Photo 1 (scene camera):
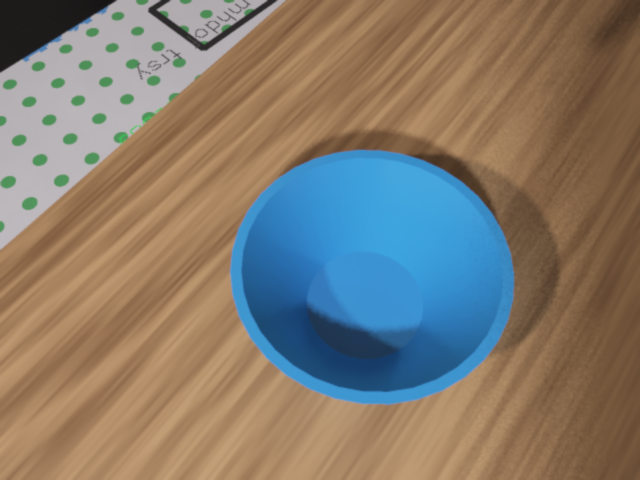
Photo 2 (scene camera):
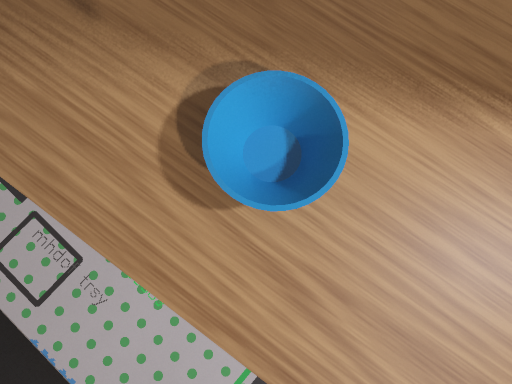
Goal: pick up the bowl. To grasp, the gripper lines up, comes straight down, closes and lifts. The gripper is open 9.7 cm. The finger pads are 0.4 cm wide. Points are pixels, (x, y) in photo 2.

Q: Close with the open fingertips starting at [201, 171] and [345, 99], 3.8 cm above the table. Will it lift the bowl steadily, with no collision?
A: No
